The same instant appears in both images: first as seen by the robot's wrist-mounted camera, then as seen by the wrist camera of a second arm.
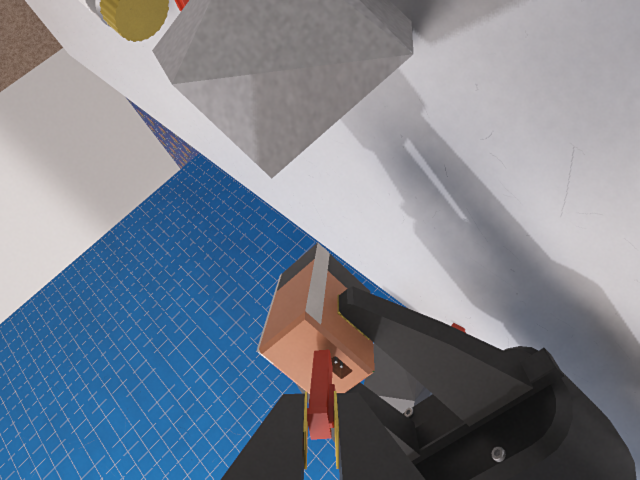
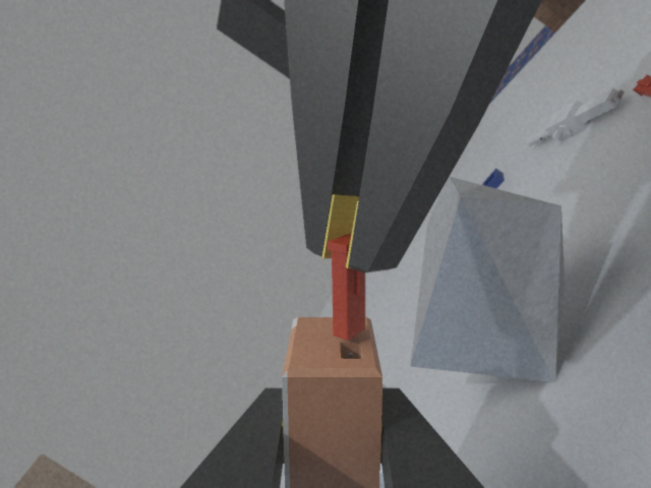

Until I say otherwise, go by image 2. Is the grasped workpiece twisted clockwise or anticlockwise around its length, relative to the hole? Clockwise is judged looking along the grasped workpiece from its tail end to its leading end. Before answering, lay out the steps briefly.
Across its leading end, its midline runs from x=341, y=329 to x=357, y=335
Matched to the hole, that would run from x=339, y=332 to x=359, y=332
So it's rolled about 38° clockwise
Final answer: clockwise
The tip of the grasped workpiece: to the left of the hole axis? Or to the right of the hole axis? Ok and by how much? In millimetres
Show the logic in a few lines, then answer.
Leading end at x=349, y=332, hole at x=351, y=350
Gap along the axis ≈ 1.6 mm
Pushed straight in, it lands at x=349, y=338
Its miss has a component of 1.9 px to the left
Scale that way ≈ 4.0 px/mm
Offset = 1.9 / 4.0 = 0.5 mm
Final answer: left, 0.5 mm
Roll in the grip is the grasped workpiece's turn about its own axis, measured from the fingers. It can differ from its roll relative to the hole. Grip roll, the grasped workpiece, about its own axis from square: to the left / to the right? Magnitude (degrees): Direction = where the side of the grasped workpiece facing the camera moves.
right, 7 degrees
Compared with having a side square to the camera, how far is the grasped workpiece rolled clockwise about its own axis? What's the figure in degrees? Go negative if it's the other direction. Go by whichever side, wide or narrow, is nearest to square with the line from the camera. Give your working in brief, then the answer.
Across its leading end, its midline runs from x=341, y=329 to x=357, y=335
Square to the camera, that would run from x=339, y=332 to x=359, y=332
So it's rolled about 36° clockwise
Final answer: +36
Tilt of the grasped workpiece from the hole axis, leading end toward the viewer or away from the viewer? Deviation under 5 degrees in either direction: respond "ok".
ok
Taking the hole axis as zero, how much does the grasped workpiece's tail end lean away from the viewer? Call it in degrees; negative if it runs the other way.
-3
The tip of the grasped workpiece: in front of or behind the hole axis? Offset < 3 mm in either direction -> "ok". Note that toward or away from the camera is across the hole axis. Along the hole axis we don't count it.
behind
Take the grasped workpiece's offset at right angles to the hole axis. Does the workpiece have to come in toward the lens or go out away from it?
in
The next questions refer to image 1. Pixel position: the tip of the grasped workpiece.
x=323, y=359
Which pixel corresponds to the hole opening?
x=338, y=367
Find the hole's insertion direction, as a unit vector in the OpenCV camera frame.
[0.06, -0.40, 0.91]
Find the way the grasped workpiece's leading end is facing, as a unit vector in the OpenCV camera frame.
[0.04, -0.44, 0.90]
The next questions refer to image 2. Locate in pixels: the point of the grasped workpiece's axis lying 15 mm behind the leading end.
x=348, y=277
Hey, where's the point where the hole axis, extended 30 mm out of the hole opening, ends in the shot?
x=352, y=230
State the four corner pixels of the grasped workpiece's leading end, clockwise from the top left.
x=332, y=336, x=350, y=324, x=366, y=329, x=348, y=341
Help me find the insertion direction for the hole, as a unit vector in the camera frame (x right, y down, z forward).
[0.00, 0.97, 0.23]
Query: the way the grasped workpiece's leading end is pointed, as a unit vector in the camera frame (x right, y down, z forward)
[0.02, 0.96, 0.27]
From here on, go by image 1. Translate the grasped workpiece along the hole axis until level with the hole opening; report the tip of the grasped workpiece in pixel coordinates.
x=323, y=355
